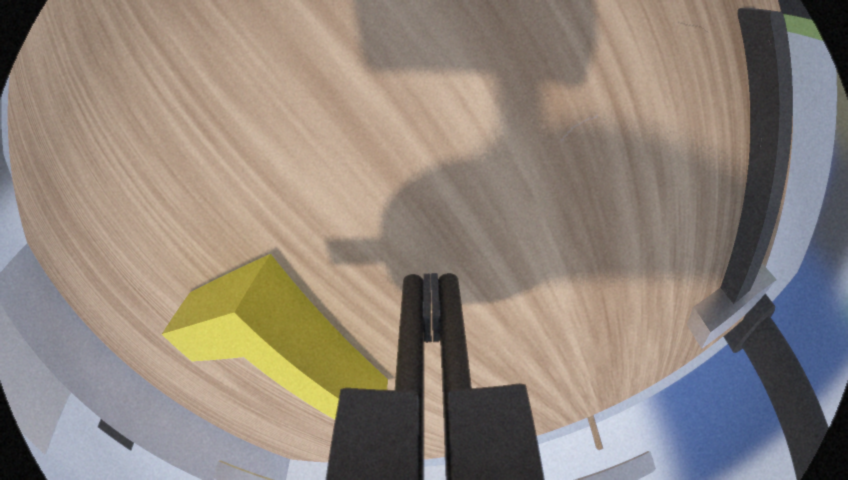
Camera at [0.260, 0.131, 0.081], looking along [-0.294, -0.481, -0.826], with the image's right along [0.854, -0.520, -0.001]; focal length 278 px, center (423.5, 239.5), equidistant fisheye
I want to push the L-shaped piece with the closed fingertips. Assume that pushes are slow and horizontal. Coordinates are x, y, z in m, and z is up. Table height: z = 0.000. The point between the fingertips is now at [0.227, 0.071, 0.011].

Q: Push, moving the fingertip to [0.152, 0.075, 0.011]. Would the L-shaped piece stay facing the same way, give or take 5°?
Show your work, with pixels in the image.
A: The push goes from [430, 286] to [290, 336].
In the image, it goes mostly left.
The center of mass is at [276, 348]. Projected to the push's height, it's at [279, 339].
The push's line passes through the center of mass.
Pushing left, through the center of mass, slides it with almost no turn.
Answer: Yes.
